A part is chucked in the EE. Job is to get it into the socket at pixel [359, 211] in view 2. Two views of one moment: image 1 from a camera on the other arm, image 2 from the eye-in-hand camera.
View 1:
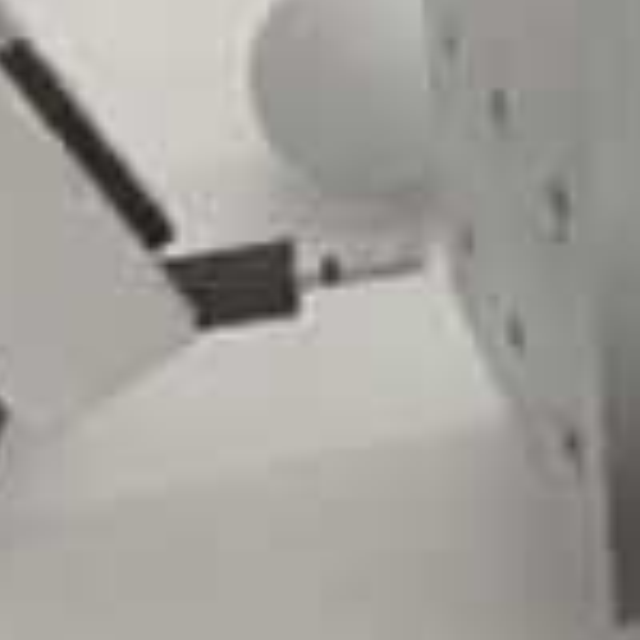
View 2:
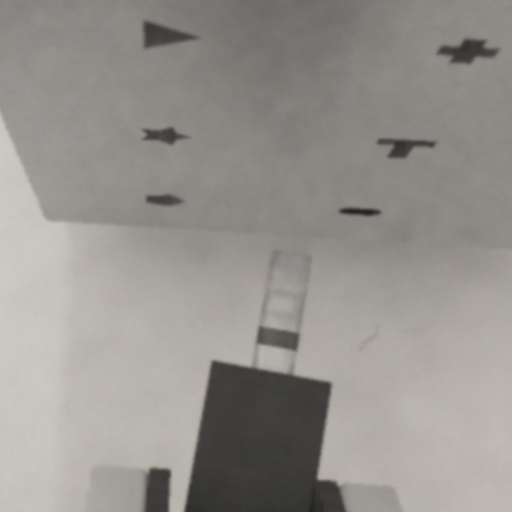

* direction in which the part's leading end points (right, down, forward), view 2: [0.20, -0.96, 0.21]
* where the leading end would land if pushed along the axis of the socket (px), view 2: [293, 193]
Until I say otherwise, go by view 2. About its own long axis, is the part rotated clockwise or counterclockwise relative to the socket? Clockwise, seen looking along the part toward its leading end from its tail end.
counterclockwise
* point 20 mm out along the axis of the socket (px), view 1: [307, 367]
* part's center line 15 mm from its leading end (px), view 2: [267, 397]
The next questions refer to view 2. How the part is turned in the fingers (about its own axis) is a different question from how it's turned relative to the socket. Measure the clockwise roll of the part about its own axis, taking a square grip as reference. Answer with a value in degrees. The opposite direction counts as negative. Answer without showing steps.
-8
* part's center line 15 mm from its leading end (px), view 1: [270, 280]
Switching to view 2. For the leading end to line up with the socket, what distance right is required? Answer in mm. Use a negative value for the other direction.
7.1
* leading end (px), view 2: [292, 254]
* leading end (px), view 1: [425, 255]
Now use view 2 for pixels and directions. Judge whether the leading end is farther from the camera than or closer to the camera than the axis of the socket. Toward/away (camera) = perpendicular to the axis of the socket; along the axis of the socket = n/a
closer
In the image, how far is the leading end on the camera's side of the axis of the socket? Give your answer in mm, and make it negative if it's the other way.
6.7
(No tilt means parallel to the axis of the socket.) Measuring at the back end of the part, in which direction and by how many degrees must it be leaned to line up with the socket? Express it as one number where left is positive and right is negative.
-8°
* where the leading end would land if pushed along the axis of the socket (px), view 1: [493, 244]
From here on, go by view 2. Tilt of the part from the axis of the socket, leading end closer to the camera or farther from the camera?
closer
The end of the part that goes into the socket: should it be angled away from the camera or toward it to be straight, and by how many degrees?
Away from the camera, 2°
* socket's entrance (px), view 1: [515, 332]
